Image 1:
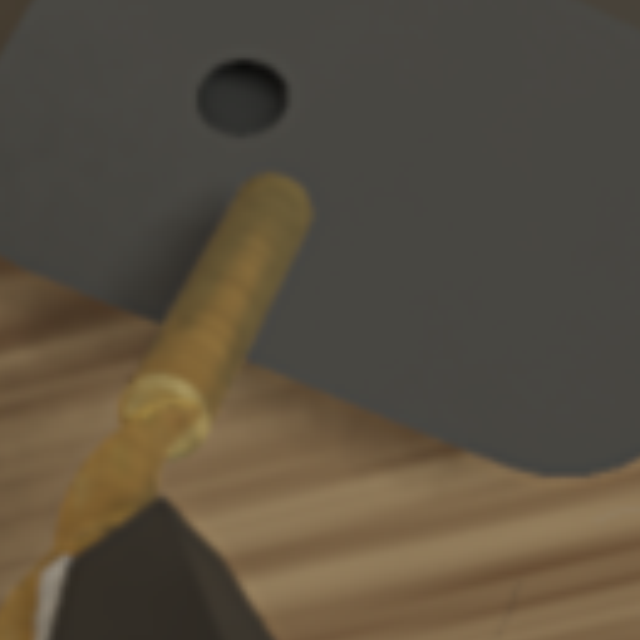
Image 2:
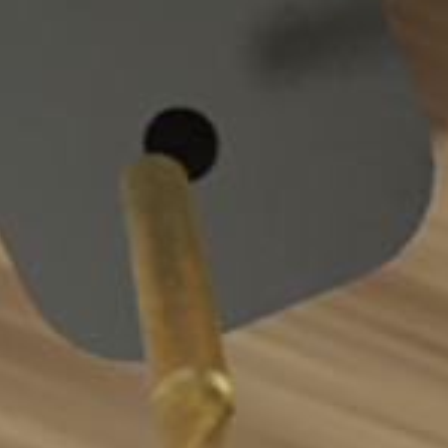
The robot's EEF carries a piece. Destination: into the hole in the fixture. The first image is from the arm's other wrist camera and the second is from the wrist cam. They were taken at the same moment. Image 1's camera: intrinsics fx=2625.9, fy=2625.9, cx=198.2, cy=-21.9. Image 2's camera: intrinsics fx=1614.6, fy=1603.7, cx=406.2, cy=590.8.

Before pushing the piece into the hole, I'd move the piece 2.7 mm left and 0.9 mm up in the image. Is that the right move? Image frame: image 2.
Not yet. That move goes the wrong way. Tilt the piece's rear end 4° left and 20° up in the image, pivoting on its leading end. Move the piece 2.7 mm right and 0.9 mm up in the image. Then slide it straight in.
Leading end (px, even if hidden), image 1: [274, 207]
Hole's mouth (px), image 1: [242, 98]
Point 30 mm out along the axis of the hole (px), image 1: [264, 314]
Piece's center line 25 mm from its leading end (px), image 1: [201, 344]
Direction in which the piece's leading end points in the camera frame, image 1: [0.23, -0.31, 0.92]
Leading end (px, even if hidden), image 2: [154, 182]
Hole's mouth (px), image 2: [181, 145]
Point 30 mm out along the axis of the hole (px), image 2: [182, 188]
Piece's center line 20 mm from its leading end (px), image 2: [174, 293]
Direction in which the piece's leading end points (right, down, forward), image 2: [-0.20, -0.66, 0.72]
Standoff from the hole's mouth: 19.4 mm
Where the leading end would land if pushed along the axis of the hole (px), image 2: [156, 154]
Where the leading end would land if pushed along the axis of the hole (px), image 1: [260, 74]
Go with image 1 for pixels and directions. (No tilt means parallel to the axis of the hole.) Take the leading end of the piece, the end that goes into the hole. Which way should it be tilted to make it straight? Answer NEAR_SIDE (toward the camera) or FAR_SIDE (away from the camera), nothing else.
NEAR_SIDE
